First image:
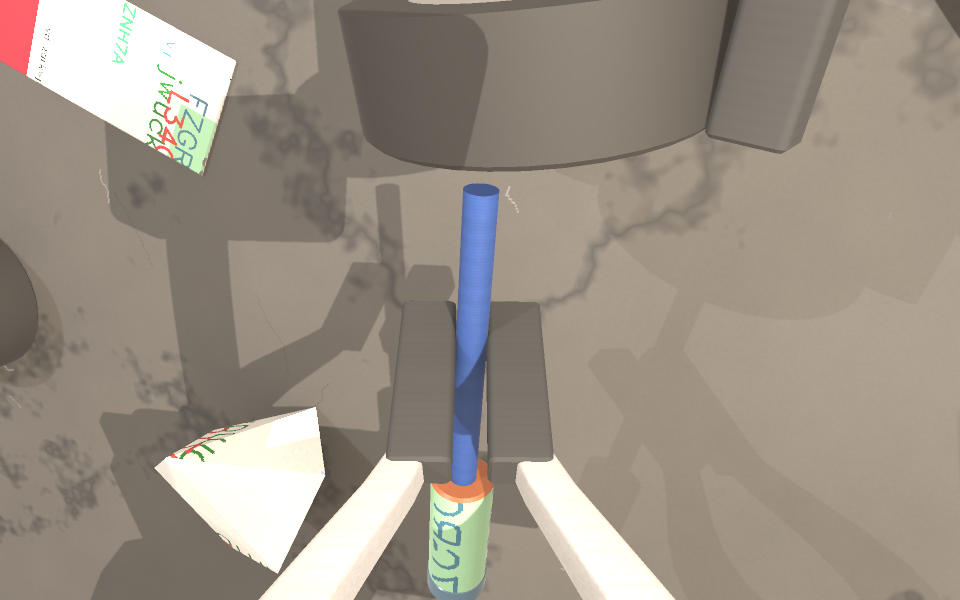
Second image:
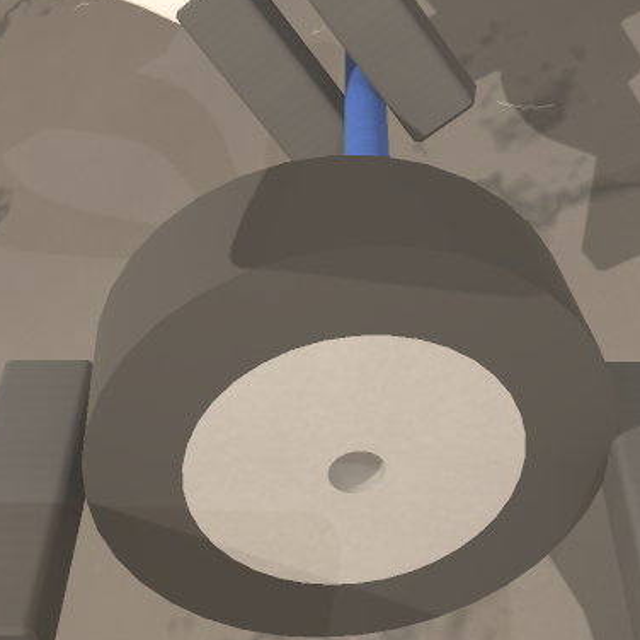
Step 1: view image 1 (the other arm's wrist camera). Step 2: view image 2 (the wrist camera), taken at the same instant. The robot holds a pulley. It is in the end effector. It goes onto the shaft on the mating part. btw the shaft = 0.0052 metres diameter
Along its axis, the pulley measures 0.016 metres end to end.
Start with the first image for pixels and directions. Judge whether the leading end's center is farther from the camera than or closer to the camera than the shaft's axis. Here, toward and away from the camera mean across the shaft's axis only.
Farther
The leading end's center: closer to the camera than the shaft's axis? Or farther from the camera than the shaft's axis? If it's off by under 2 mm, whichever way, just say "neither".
Farther
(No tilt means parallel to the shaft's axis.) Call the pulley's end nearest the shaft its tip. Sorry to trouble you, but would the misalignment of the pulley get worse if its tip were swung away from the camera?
Yes
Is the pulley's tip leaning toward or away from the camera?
It's leaning away from the camera.
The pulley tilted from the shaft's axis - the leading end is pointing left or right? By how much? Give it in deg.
Right, 9°
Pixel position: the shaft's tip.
(481, 189)
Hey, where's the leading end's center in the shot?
(539, 110)
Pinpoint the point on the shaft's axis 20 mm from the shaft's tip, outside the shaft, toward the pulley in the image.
(490, 38)
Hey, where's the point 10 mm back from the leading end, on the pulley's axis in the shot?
(535, 33)
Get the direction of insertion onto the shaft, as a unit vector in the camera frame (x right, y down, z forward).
[-0.06, 0.86, 0.51]
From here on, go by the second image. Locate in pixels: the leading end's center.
(337, 364)
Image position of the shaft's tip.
(369, 241)
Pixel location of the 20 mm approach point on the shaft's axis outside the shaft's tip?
(373, 379)
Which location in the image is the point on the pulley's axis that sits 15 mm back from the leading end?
(355, 466)
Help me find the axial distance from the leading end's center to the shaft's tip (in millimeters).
11 mm
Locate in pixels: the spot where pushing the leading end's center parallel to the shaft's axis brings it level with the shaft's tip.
(337, 296)
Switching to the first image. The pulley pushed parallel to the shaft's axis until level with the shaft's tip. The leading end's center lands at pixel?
(531, 183)
